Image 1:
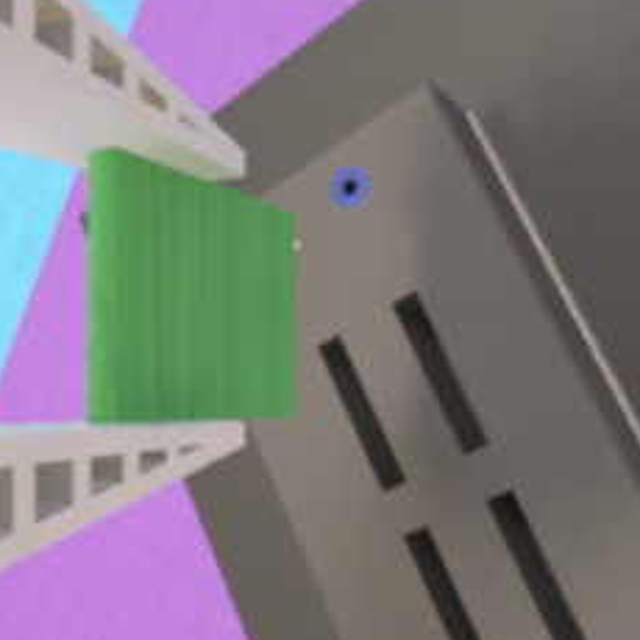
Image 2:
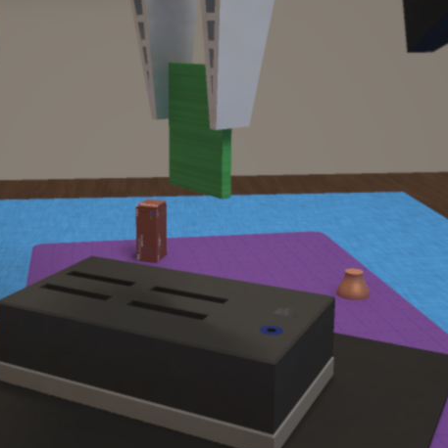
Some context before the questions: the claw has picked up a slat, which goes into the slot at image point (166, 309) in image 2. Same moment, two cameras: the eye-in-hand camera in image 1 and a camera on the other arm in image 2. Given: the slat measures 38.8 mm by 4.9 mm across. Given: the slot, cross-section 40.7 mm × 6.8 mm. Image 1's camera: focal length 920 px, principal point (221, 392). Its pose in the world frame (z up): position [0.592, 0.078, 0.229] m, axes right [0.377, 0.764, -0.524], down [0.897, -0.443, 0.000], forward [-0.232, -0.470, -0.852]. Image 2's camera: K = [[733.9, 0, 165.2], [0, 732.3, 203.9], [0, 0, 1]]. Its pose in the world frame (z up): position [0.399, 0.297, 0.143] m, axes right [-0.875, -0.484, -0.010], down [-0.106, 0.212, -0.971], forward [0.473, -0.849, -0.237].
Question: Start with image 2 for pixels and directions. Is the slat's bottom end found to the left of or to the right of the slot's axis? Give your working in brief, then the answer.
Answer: Leading end at (198, 190), slot at (166, 309)
Gap along the axis ≈ 57.2 mm
Pushed straight in, it lands at (198, 310)
Its miss has a component of 32.5 px to the right
Scale that way ≈ 2.14 px/mm
Offset = 32.5 / 2.14 = 15.2 mm
Final answer: right

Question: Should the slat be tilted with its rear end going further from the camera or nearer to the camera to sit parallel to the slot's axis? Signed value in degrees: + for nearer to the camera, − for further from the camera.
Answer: 0

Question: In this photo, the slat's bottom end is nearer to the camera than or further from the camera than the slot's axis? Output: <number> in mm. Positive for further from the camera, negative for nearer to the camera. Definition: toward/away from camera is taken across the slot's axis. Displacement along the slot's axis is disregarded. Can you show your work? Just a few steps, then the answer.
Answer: Image 2: leading end at (198, 190), slot at (166, 309)
Image 1: leading end at (284, 315), slot at (439, 371)
Let g be the gap along the axis, d the offset away from image 2's camera, and s the offset to the right in image 2
s ≈ 15.1 mm
In image 2 it looks 52.6 mm out along the axis: 0.93 g + 0.37 d - 0.01 s = 52.6
In image 1 it looks -9.0 mm across the axis (down is positive): 0.85 d - 0.53 s = -9.0
Solving: g = 57.2 mm, d = -1.2 mm
Final answer: -1.2

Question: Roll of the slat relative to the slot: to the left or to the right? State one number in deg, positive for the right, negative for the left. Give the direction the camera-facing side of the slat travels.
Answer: -26

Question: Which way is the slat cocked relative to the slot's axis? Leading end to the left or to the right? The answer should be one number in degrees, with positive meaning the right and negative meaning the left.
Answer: 0
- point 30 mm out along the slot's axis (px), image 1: (393, 369)
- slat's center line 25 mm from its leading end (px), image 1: (215, 304)
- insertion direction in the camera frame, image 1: [0.52, 0.00, 0.85]
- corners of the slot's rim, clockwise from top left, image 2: (125, 304), (132, 299), (208, 314), (202, 319)
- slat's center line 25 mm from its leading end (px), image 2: (198, 135)
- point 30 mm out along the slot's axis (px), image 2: (165, 248)
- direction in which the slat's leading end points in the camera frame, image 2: [0.01, 0.97, 0.24]
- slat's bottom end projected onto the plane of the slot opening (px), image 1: (392, 332)
